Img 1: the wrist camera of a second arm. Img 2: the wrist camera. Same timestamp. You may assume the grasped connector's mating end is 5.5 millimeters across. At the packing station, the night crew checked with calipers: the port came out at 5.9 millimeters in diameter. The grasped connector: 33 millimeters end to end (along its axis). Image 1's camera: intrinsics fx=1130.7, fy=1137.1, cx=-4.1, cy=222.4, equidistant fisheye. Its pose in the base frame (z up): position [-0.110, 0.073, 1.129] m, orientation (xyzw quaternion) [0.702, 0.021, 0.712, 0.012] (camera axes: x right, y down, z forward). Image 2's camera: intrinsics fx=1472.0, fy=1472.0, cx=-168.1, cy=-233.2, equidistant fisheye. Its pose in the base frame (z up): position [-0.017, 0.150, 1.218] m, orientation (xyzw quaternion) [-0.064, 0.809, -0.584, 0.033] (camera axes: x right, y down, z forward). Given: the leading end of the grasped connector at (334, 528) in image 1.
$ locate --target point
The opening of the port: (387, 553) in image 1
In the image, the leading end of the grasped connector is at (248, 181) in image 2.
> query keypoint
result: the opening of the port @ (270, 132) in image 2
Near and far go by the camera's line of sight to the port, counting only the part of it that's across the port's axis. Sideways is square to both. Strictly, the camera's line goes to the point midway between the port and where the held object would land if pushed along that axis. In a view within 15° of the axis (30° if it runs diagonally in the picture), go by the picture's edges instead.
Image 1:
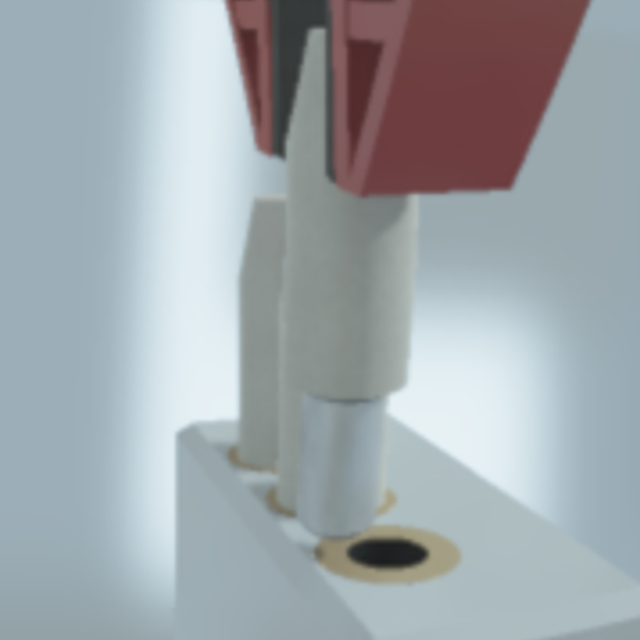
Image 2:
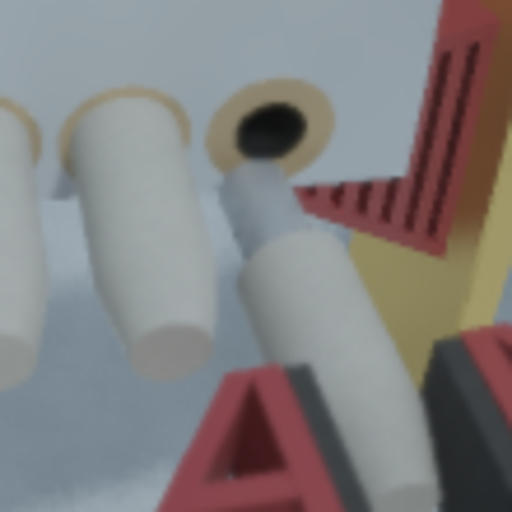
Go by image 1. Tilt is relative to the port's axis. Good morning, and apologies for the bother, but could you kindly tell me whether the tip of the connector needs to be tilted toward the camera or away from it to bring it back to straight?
Toward
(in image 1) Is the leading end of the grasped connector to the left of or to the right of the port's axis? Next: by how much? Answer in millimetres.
left, 3.8 mm
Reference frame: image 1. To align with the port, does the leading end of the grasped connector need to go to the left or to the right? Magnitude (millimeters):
right, 3.8 mm
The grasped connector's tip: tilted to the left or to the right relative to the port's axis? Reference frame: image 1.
left
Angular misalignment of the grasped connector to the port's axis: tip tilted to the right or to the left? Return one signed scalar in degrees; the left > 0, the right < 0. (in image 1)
+2
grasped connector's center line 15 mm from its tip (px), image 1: (348, 318)
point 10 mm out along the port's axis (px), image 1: (394, 414)
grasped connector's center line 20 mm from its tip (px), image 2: (331, 362)
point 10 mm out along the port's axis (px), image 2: (300, 215)
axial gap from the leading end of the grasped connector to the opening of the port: 1.7 mm
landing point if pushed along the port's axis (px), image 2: (244, 167)
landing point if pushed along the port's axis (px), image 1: (333, 550)
